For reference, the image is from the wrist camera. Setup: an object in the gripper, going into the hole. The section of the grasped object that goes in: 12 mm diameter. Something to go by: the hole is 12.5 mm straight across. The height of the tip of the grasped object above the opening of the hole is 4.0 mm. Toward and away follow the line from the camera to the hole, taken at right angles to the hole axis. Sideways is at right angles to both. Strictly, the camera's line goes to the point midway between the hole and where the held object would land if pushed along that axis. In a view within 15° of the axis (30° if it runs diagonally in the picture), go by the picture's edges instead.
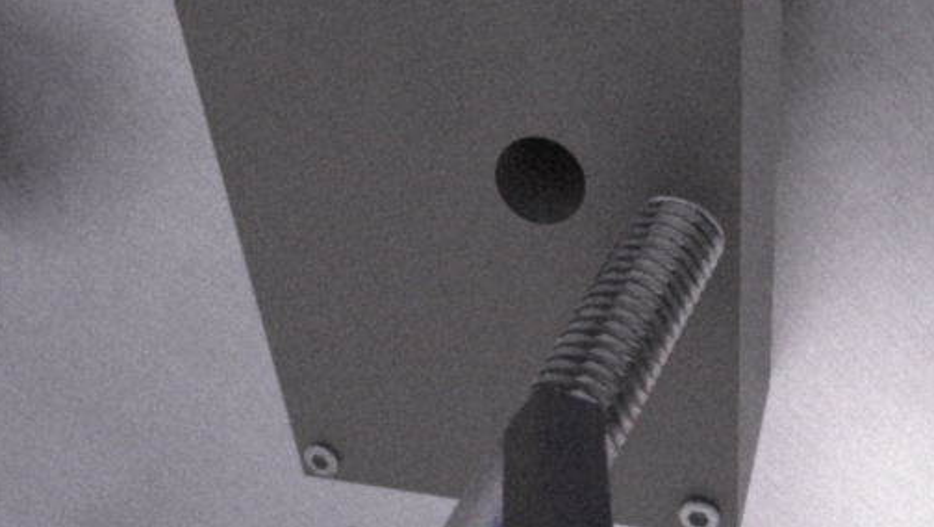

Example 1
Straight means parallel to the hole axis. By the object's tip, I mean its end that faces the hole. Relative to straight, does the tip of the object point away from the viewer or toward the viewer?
toward
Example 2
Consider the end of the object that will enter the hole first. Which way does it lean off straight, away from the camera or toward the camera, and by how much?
Toward the camera, 21°
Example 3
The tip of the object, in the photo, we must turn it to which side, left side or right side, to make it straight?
left
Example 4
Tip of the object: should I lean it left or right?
Left.
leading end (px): (680, 229)
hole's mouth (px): (539, 181)
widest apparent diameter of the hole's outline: 96 px
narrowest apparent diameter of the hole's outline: 83 px
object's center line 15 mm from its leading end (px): (631, 316)
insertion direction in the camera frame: [0.32, -0.51, 0.80]
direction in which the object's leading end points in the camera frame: [0.46, -0.70, 0.54]
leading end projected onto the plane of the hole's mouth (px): (686, 215)
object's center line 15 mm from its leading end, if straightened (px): (654, 290)
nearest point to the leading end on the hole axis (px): (530, 194)
